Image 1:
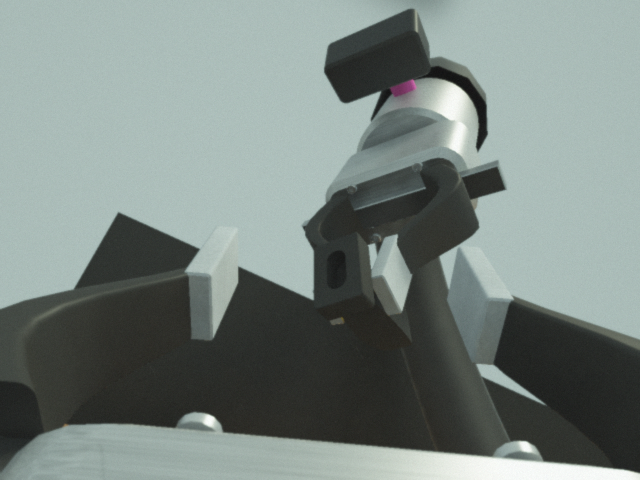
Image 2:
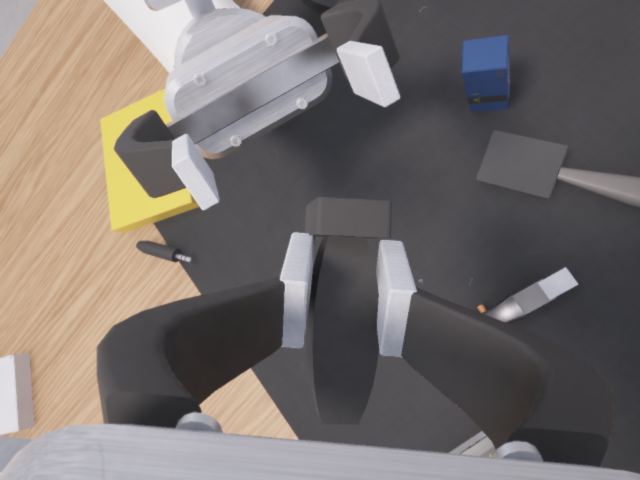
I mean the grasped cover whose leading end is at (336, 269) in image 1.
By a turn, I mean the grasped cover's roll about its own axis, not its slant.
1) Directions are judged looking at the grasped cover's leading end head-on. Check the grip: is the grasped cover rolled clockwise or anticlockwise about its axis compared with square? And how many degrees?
8 deg anticlockwise
